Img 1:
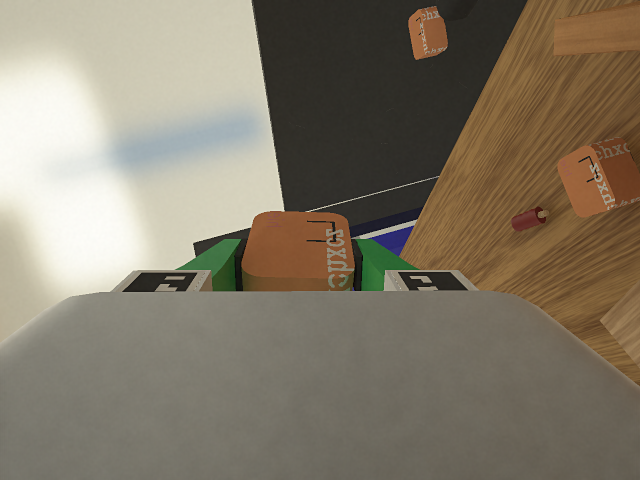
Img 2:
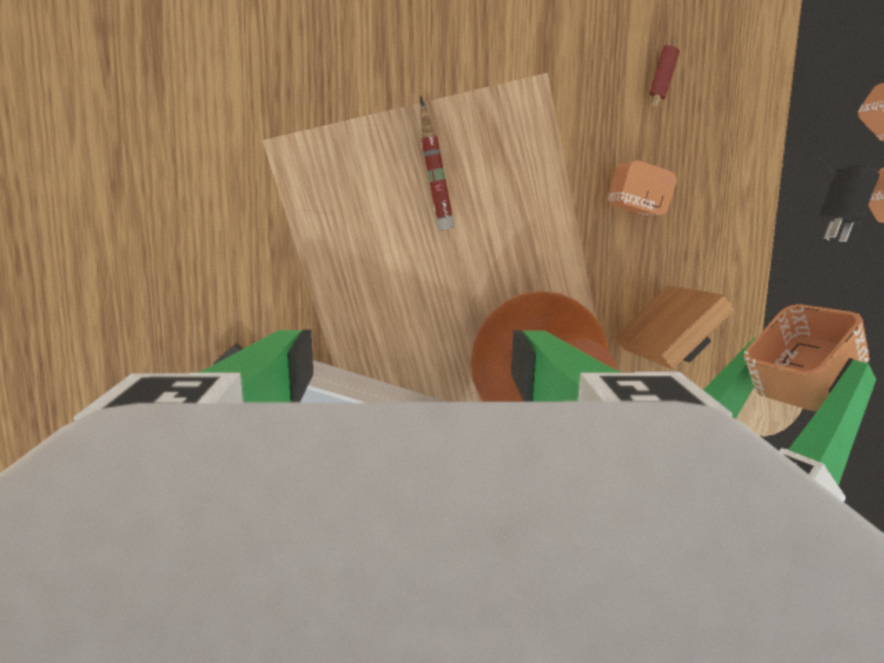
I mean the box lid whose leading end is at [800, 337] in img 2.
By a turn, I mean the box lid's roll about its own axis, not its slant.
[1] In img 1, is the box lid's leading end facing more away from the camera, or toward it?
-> Away
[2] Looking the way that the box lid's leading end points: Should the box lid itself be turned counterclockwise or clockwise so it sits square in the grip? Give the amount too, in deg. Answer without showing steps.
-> Counterclockwise, 2 degrees
